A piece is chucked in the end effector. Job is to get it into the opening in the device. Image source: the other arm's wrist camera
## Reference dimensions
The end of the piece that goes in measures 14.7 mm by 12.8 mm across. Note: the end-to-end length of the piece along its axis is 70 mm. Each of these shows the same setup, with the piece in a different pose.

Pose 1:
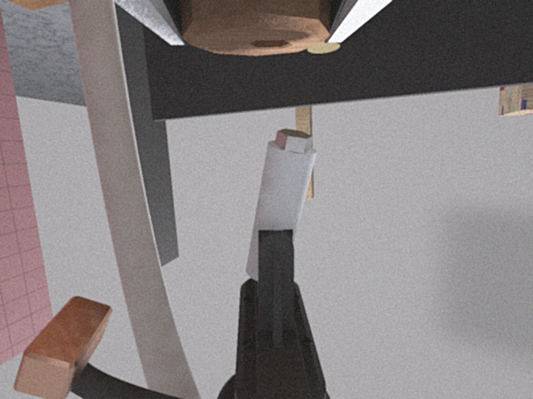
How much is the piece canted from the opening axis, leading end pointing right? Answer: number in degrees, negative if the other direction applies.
11.0

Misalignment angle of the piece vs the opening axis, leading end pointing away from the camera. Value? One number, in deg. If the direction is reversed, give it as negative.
-9.7

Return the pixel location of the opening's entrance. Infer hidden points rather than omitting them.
(269, 45)

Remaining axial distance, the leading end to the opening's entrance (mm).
31.7 mm

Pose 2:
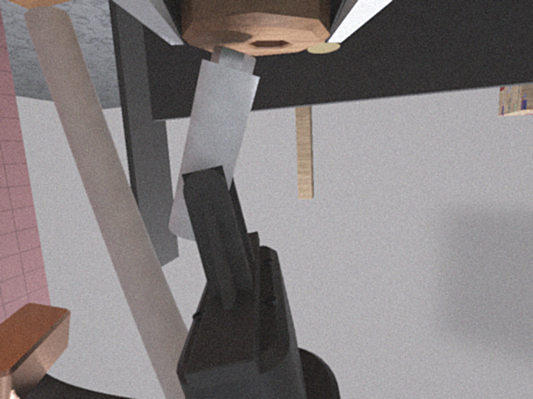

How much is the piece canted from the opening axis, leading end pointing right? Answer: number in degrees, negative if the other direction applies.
17.3

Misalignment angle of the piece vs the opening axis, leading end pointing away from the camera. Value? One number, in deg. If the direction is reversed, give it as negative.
-5.0

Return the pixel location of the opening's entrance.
(269, 45)

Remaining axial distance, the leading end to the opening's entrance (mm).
3.6 mm

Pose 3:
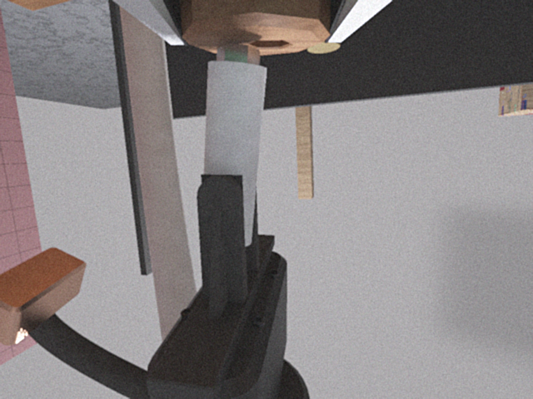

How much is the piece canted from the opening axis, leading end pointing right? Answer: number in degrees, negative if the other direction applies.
6.4

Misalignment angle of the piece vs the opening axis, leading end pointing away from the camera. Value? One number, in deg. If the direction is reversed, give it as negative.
0.8

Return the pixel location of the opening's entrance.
(269, 45)

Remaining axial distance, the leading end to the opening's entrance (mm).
2.5 mm

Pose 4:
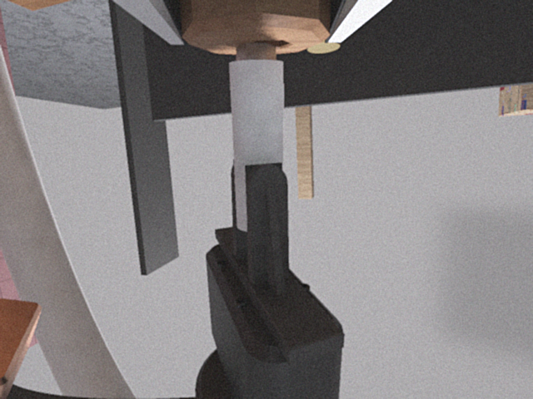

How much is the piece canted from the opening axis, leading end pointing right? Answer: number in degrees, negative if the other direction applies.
-0.1

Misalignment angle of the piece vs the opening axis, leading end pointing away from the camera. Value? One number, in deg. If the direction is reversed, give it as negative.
-1.0

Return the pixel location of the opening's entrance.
(269, 45)

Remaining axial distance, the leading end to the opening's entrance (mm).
0.3 mm

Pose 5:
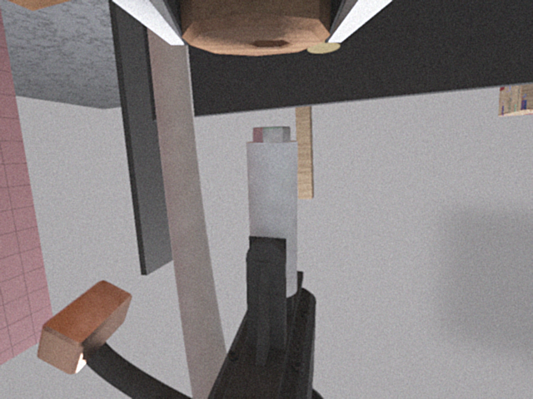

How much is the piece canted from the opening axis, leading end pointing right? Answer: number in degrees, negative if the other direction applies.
-0.4

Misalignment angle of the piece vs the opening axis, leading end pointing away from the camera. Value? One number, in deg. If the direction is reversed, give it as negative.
1.1

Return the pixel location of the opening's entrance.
(269, 45)

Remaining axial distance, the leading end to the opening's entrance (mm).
29.0 mm

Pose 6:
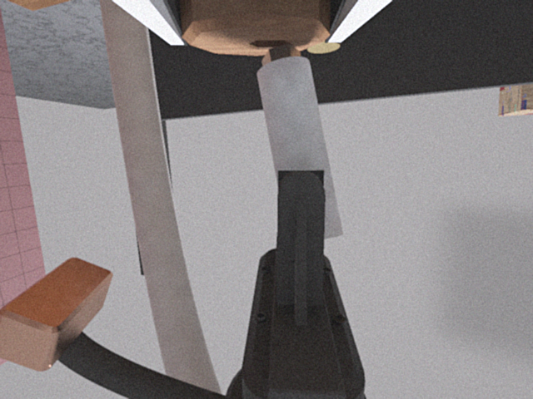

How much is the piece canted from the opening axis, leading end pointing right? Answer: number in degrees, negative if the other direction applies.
-9.9

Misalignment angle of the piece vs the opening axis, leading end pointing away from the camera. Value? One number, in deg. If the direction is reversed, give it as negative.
19.6

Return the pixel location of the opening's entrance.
(269, 45)

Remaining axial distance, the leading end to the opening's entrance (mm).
2.8 mm

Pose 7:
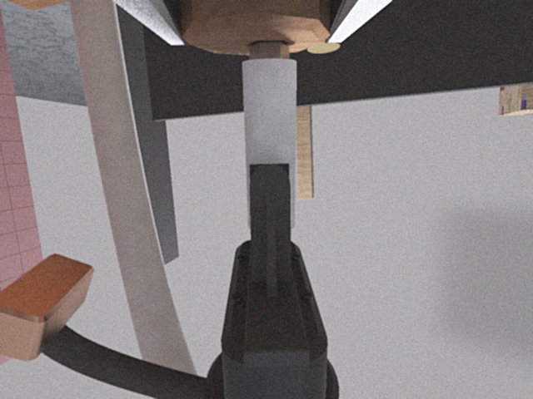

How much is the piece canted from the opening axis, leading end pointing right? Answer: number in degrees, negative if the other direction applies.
0.0

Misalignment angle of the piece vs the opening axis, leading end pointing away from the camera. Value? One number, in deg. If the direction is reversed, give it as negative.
0.0

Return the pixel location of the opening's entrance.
(269, 45)

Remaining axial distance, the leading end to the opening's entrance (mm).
0.1 mm

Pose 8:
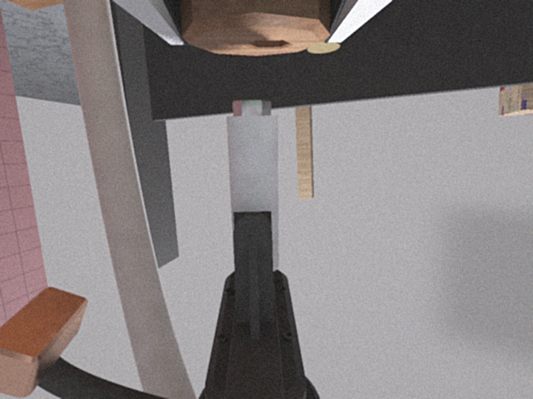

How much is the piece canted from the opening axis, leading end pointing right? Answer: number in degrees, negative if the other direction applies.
0.0

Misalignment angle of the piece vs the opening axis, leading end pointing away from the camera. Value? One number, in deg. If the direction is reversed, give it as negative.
0.0

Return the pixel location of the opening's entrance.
(269, 45)

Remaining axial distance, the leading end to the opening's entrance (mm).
19.1 mm
